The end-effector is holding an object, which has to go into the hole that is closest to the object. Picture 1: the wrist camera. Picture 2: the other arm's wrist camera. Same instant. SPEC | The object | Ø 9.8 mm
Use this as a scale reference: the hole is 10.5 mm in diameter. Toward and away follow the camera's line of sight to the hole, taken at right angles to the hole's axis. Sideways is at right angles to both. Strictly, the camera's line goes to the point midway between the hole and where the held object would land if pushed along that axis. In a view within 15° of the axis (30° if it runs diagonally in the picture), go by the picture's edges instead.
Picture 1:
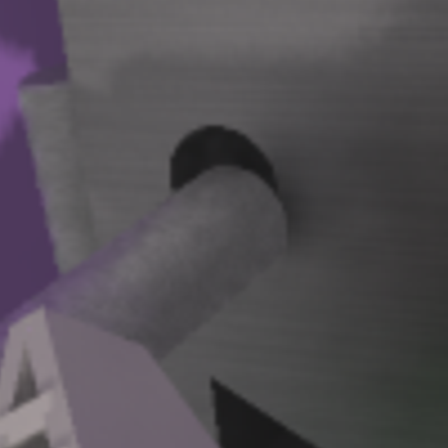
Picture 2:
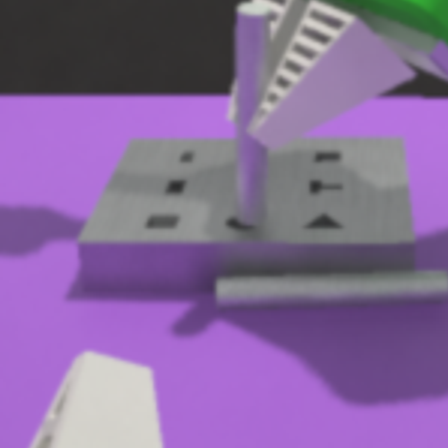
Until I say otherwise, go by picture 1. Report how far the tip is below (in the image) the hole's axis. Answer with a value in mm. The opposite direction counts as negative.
3

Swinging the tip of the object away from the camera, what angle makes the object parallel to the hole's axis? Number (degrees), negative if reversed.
6

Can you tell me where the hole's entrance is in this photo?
(222,183)

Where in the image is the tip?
(240,216)

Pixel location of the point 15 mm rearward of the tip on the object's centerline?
(143,294)

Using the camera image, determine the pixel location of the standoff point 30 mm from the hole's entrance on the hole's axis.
(32,329)

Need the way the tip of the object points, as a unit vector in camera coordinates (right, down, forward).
[0.61, -0.42, 0.67]

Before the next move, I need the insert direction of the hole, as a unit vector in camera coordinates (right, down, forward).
[0.55, -0.37, 0.74]

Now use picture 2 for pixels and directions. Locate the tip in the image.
(251,218)

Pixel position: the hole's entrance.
(242,222)

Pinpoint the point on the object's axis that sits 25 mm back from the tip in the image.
(252,147)

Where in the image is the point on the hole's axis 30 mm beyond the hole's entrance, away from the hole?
(238,132)

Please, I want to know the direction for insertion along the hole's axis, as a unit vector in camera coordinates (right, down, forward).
[0.03, 0.92, 0.38]

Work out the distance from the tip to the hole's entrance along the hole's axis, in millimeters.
1

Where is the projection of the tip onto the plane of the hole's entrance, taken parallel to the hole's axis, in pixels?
(251,220)

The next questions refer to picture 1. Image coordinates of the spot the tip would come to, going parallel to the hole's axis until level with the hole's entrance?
(243,214)

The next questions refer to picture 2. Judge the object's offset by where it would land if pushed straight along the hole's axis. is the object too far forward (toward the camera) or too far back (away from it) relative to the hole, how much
too far back, 1 mm

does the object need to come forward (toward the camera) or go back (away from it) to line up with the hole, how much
forward, 1 mm
